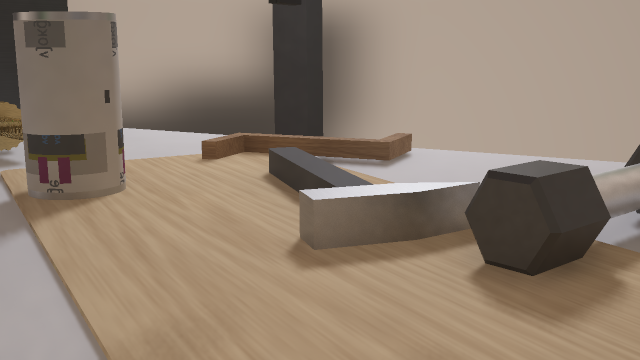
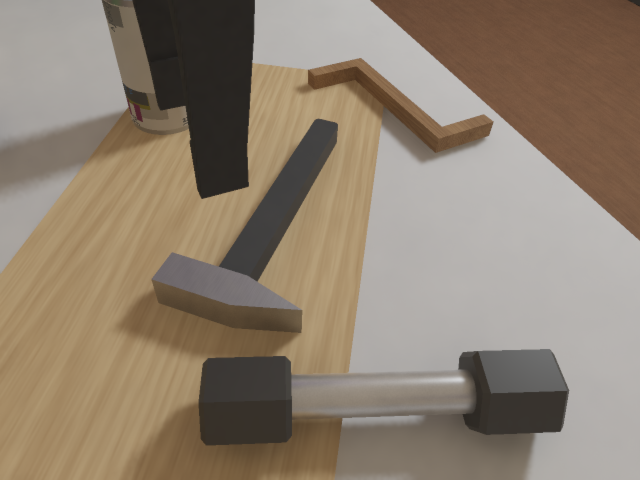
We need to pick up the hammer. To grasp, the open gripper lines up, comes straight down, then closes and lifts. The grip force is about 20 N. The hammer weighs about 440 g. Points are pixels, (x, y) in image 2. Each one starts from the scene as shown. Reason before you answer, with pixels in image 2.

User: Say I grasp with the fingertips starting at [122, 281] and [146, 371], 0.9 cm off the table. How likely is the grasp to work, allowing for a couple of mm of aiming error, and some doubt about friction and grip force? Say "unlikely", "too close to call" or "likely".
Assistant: Way in: clear.
Between the pads: nothing. They close 0.6 cm to the side of it.
Answer: unlikely

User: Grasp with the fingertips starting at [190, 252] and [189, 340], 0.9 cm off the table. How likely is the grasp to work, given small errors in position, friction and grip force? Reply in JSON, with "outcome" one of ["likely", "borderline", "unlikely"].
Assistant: Way in: clear.
The fingers overlap it by 1.6 cm from their tips.
Width at the pads: 3.8 cm
Once gripped, the pads press on it head-on.
Weight: about 440 g
Center of mass: [227, 280], 2.5 cm horizontally from the middle of where it's gripped
The pads can hold that.
Answer: {"outcome": "likely"}

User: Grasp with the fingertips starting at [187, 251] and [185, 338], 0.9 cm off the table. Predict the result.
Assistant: Way in: clear.
The fingers overlap it by 1.6 cm from their tips.
Width at the pads: 3.8 cm
Once gripped, the pads press on it head-on.
Weight: about 440 g
Center of mass: [227, 280], 2.8 cm horizontally from the middle of where it's gripped
The pads can hold that.
Answer: It's held firmly, and lifts cleanly.
